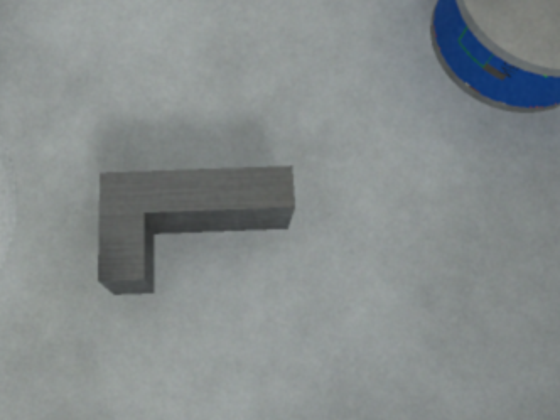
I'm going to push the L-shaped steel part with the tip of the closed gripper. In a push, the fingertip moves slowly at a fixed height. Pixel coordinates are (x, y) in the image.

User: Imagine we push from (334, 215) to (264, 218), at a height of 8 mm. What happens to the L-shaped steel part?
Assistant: It slides along with almost no turn.
